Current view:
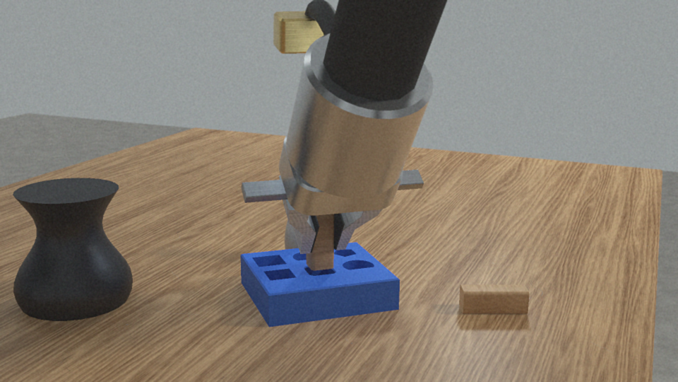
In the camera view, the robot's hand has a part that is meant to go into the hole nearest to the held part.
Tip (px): (319, 265)
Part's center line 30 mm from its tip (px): (320, 224)
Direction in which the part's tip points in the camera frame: [-0.01, 0.97, 0.26]
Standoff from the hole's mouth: 3 mm
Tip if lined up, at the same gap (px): (319, 265)
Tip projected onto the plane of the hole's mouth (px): (319, 270)
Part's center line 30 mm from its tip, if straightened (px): (320, 224)

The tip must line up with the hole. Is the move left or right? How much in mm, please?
0 mm

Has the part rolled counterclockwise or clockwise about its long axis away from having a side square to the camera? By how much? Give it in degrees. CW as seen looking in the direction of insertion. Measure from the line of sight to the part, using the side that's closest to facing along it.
Counterclockwise, 18.2°
